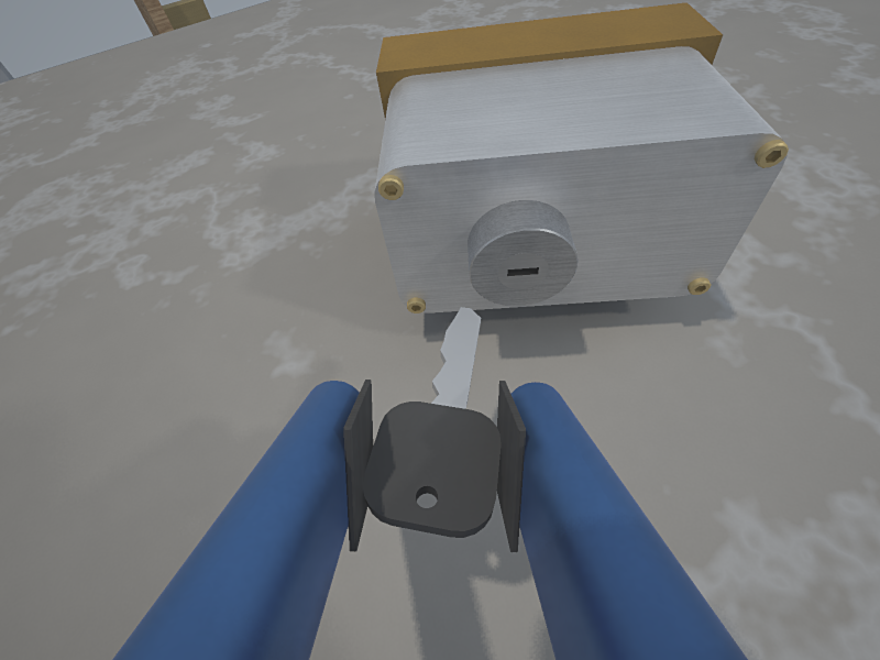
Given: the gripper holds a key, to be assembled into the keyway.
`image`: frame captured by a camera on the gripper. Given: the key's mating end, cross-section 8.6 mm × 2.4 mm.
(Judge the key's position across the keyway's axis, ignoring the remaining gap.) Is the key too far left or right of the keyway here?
left
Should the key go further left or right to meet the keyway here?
right
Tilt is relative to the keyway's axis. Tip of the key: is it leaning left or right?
Right.
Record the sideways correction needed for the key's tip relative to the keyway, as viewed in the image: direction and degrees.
Left, 9.5°
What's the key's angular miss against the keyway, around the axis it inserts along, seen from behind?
5.6 degrees clockwise
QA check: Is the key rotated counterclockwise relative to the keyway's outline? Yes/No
No
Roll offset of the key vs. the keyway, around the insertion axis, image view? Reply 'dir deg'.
cw 5.6
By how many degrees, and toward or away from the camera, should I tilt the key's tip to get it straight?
7.2 degrees, toward the camera.
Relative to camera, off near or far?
Near
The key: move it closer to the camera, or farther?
Farther
